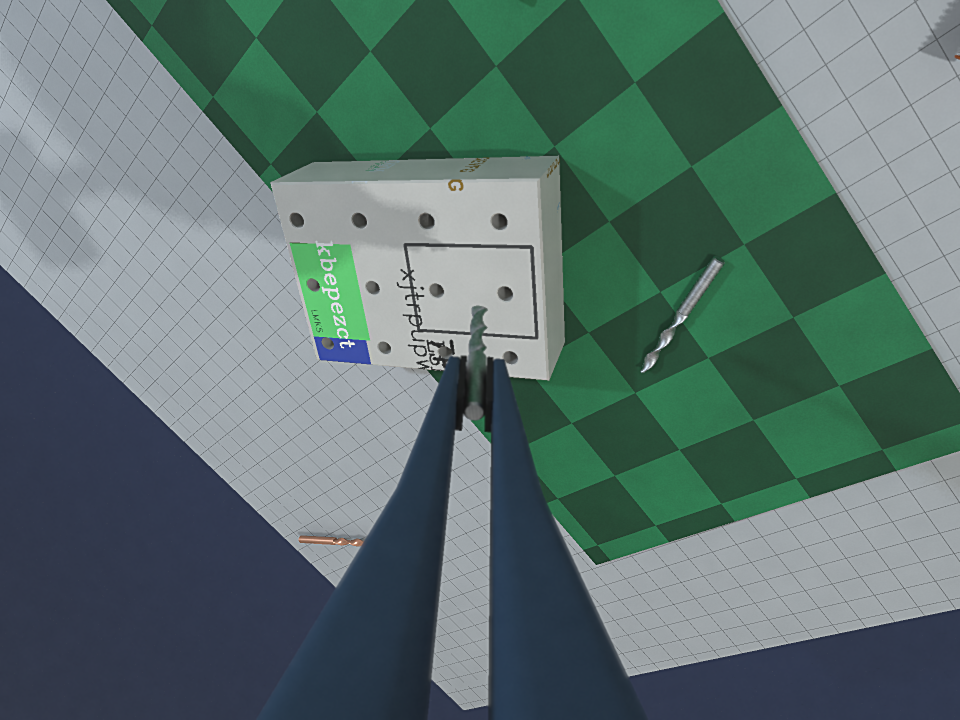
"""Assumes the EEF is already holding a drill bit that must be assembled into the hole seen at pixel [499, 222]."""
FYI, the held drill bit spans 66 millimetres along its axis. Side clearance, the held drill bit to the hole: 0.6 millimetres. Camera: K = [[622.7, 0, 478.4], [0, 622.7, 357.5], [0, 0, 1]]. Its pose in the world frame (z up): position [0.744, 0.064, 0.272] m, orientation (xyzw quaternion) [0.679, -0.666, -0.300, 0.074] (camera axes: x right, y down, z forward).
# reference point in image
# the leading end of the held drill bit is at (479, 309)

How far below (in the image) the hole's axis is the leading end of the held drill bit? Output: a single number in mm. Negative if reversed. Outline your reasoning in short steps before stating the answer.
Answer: Leading end at (479, 309), hole at (499, 222)
Gap along the axis ≈ 49.6 mm
Pushed straight in, it lands at (516, 256)
Its miss has a component of 32.7 px down in the image
Scale that way ≈ 2.32 px/mm
Offset = 32.7 / 2.32 = 14.1 mm
Answer: 14.1

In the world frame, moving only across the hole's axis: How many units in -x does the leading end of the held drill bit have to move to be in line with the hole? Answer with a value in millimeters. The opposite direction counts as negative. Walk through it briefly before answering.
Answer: Move right ≈ -7.7 mm, along [-0.07, -1.00, 0.00]
Move down in the image ≈ -14.1 mm, along [-1.00, 0.07, 0.00]
x: -7.7 × -0.07 + -14.1 × -1.0 = 14.6 mm
Answer: -14.6

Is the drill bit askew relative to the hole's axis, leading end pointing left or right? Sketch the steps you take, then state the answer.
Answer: Leading end at (479, 309)
50 mm back along its center line: (475, 381)
If it were straight, that would be at (425, 385)
The difference has a component of 48.4 px right
At about 3.39 px/mm, that's 48.4 / 3.39 = 14.3 mm
Its rear end leans asin(14.3 / 50) = 17° that way, so its leading end points left
Answer: Left

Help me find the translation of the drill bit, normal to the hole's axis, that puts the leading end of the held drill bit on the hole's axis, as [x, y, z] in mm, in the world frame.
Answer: [14.6, 6.7, 0.0]

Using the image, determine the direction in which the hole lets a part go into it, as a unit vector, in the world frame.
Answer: [0.00, 0.00, -1.00]

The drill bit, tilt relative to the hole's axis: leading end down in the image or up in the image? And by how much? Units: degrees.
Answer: Down, 3°

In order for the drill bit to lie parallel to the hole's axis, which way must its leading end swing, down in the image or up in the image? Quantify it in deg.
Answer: Up, 3°
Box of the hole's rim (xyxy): [491, 213, 507, 230]
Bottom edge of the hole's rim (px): (499, 230)
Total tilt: 17°
